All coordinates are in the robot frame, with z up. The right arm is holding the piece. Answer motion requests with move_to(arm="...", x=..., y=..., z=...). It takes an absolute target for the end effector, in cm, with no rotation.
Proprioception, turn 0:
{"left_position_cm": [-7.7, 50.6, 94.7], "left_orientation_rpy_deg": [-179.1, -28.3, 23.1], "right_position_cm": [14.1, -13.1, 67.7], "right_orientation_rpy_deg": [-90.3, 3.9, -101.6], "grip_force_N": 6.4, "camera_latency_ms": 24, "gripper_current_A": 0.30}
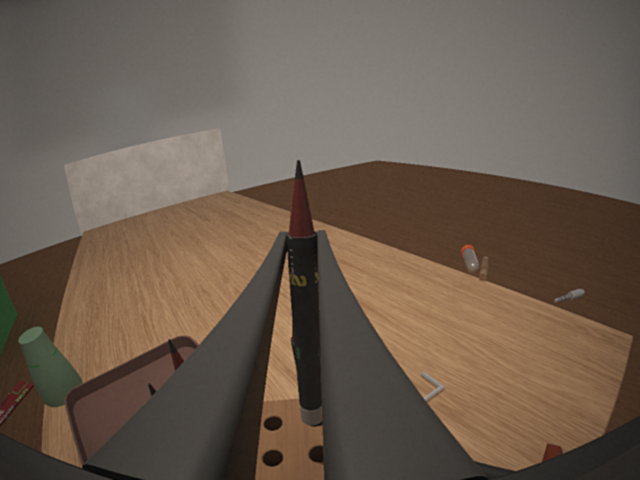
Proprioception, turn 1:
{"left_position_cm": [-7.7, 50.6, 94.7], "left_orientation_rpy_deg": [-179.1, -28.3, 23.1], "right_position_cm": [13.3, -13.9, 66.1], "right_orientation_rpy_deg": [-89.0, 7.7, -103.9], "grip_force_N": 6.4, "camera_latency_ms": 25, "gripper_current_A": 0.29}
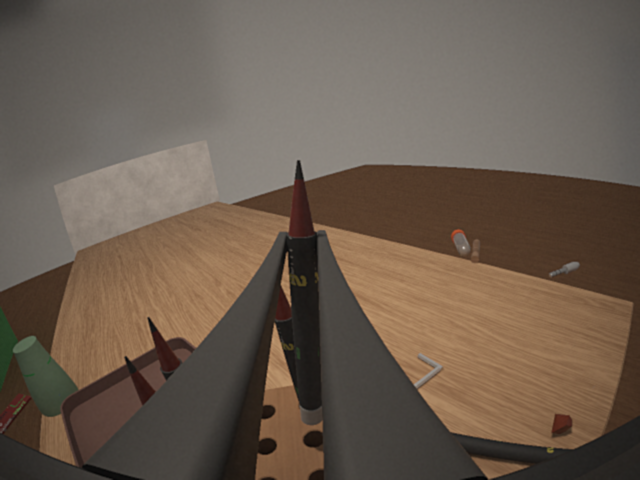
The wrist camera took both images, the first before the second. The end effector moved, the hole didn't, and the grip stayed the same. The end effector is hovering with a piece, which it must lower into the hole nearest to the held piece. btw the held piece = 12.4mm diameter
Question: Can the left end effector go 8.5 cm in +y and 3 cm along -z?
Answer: move_to(arm="left", x=-7.7, y=59.1, z=91.7)
